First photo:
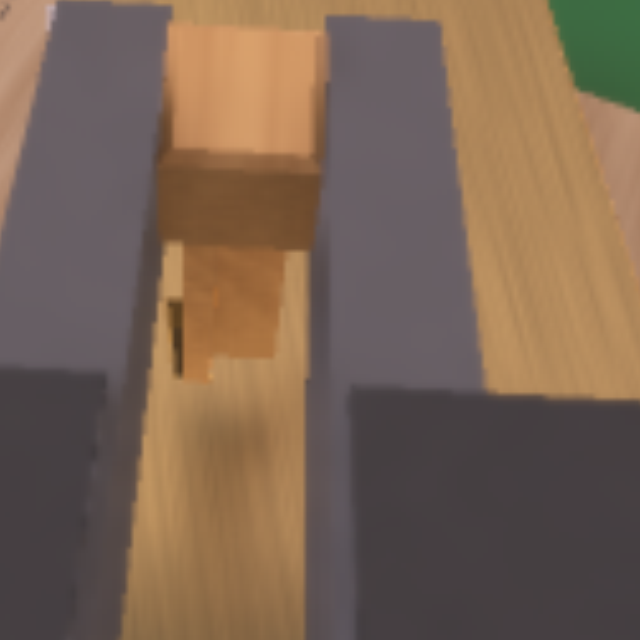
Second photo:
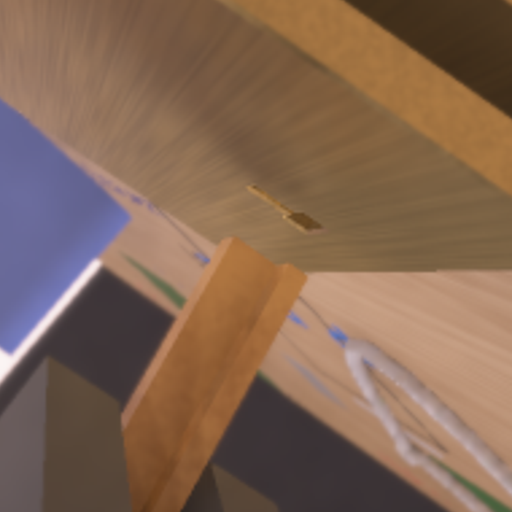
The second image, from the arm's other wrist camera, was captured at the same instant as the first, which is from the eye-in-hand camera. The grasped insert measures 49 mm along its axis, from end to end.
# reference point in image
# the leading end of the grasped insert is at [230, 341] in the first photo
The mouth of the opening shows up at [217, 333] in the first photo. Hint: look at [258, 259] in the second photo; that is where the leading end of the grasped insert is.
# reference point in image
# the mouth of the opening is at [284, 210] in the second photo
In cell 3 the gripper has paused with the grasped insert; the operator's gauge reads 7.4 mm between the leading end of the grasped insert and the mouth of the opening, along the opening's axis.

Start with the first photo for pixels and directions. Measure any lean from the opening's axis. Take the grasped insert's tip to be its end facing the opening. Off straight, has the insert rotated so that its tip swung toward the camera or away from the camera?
Away from the camera
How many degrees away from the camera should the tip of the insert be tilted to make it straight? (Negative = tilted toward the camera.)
-14°
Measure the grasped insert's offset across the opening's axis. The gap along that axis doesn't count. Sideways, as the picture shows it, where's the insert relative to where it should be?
Too far right
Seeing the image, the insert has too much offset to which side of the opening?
The right
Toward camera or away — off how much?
6 mm toward the camera.
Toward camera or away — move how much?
6 mm away from the camera.
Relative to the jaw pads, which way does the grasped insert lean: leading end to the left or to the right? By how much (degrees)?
0°
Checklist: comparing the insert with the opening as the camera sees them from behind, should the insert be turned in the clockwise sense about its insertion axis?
No
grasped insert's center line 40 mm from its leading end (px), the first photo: [241, 146]
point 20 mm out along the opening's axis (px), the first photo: [223, 207]
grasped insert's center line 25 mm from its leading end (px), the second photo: [151, 450]
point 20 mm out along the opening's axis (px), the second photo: [190, 349]
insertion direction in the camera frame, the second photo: [0.56, -0.83, -0.03]
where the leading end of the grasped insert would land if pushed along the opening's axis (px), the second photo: [295, 204]
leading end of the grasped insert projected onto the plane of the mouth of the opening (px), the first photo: [227, 385]
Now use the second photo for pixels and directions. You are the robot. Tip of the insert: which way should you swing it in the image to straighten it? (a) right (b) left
a
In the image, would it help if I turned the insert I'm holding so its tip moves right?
Yes
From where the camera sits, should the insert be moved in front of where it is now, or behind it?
behind
